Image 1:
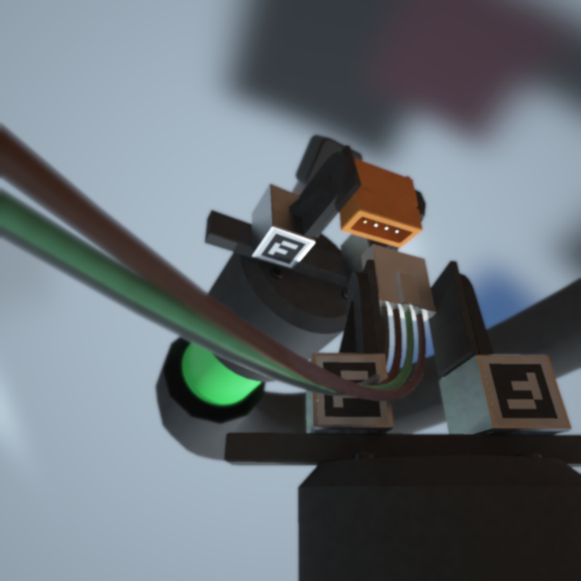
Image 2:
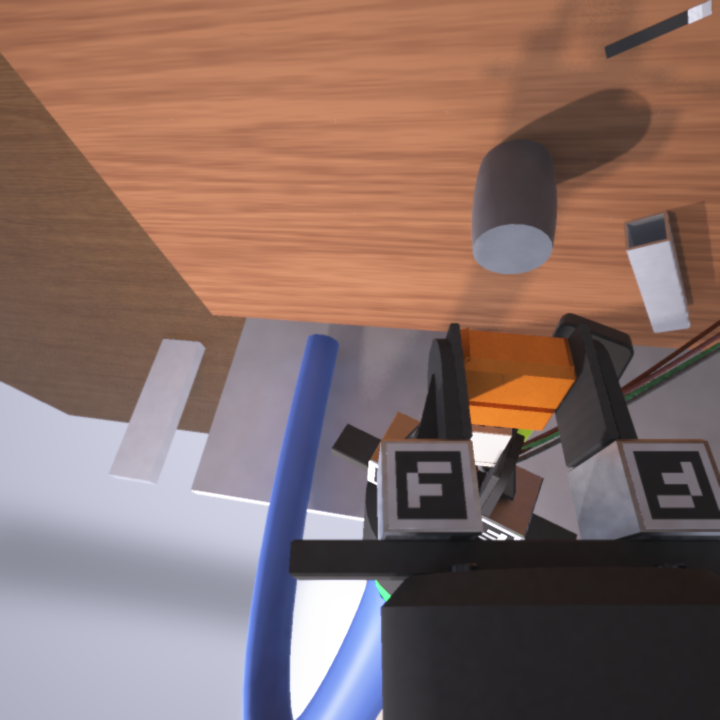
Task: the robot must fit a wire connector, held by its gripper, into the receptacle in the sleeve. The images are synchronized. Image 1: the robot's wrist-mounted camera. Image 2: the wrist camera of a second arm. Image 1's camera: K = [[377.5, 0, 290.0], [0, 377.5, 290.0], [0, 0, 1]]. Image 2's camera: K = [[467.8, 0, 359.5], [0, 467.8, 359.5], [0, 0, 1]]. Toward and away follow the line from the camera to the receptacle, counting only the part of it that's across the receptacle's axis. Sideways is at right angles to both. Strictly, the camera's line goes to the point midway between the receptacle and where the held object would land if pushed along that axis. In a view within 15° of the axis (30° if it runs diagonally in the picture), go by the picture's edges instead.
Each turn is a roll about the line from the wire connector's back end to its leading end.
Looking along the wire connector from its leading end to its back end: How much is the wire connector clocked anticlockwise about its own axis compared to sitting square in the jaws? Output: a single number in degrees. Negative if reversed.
22
